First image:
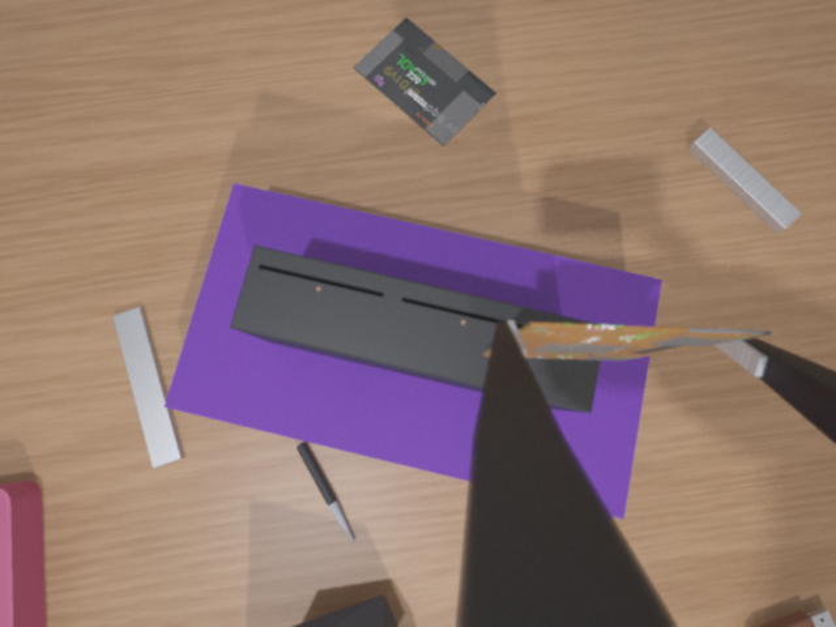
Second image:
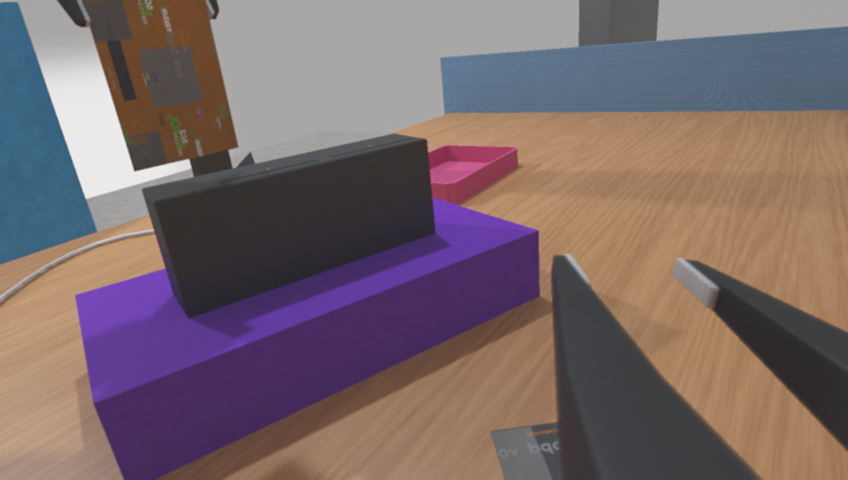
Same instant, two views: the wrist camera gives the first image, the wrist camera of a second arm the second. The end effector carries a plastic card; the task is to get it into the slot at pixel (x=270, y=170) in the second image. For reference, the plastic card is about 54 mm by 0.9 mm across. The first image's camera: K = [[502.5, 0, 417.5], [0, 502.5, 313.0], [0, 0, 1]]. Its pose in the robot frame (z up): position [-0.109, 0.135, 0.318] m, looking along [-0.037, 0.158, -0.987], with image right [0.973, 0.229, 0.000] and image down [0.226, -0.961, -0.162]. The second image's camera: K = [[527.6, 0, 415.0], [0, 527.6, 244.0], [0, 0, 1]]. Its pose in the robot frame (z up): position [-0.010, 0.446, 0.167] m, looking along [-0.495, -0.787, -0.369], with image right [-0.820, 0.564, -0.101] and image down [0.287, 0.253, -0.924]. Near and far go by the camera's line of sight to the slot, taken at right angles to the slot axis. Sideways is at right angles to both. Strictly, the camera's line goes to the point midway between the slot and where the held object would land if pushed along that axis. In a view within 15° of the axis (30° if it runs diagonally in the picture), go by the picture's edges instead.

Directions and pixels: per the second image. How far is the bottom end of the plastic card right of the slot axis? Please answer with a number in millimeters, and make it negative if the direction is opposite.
-37.7
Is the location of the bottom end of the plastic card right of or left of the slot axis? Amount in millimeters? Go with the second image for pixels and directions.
Left, 37.7 mm
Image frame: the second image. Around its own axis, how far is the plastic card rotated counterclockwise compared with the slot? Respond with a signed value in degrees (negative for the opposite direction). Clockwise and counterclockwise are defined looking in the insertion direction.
+11
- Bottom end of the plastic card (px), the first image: (551, 357)
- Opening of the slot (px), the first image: (465, 313)
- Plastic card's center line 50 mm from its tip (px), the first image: (595, 344)
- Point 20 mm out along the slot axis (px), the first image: (469, 305)
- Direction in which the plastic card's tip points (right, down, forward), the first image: [0.00, 0.16, 0.99]
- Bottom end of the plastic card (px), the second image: (189, 159)
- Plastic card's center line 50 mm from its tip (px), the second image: (162, 54)
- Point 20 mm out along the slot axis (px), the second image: (262, 132)
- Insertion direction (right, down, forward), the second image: [0.10, 0.92, 0.37]
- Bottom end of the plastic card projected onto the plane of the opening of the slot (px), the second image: (195, 182)
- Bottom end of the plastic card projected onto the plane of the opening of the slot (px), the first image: (543, 359)
